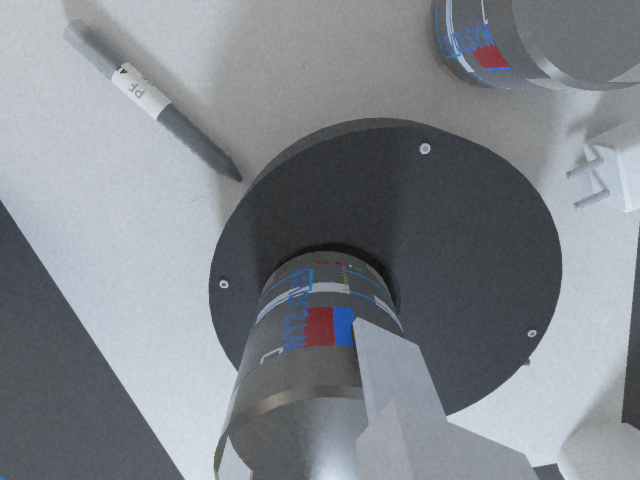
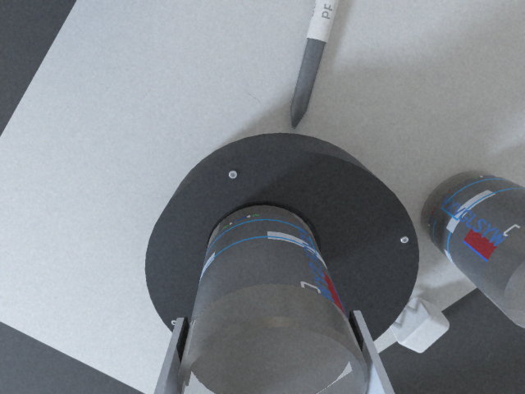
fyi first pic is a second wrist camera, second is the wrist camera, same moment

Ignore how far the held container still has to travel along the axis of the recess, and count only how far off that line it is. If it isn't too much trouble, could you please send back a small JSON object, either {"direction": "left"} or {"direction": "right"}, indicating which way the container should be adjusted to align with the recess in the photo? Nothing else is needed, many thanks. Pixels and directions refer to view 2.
{"direction": "right"}

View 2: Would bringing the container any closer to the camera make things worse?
Yes
